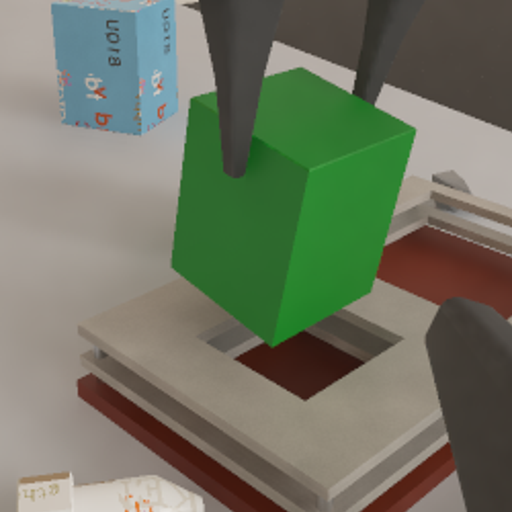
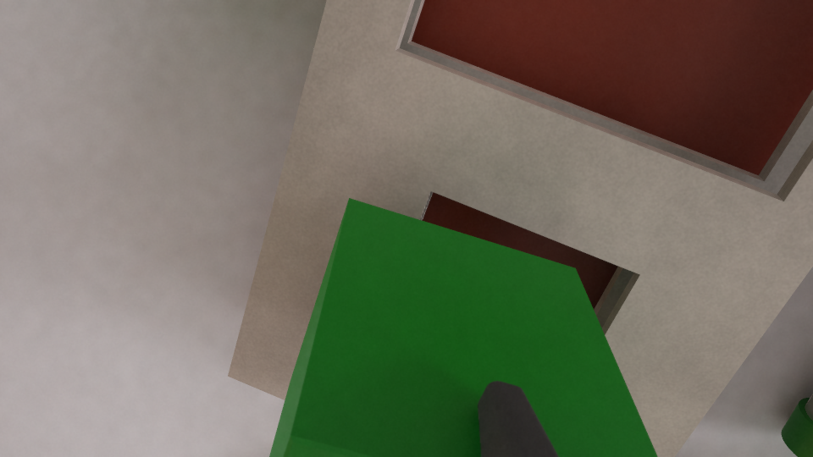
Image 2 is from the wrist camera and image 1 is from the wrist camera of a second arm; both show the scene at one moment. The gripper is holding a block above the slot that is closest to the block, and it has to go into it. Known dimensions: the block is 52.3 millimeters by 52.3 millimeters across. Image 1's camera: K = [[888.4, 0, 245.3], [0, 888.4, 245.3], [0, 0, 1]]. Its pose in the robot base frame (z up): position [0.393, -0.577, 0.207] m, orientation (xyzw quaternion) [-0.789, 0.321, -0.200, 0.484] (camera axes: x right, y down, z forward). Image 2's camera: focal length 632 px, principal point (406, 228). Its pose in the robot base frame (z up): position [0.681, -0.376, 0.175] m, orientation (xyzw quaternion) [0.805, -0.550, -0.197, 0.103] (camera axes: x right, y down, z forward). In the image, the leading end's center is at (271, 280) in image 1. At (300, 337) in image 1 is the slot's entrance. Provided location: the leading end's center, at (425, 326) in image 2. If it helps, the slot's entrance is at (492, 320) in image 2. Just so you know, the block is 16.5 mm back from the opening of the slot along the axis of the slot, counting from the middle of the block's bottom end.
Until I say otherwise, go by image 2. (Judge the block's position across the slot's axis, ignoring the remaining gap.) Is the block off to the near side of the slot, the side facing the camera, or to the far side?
near
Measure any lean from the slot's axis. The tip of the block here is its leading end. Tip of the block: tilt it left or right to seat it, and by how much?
Right by 11°
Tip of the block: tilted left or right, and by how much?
Left by 11°
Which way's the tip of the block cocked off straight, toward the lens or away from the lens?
Toward
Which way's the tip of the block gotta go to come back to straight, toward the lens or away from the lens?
Away
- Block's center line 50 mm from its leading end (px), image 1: (294, 162)
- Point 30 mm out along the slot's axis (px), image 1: (302, 264)
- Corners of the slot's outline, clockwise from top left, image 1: (195, 336), (295, 285), (405, 338), (305, 401)
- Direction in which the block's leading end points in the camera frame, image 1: [-0.14, 0.81, 0.57]
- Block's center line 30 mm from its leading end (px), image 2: (426, 418)
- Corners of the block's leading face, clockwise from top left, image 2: (349, 197), (575, 267), (487, 432), (290, 379)
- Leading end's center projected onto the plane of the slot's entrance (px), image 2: (436, 293)
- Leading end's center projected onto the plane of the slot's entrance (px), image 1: (270, 319)
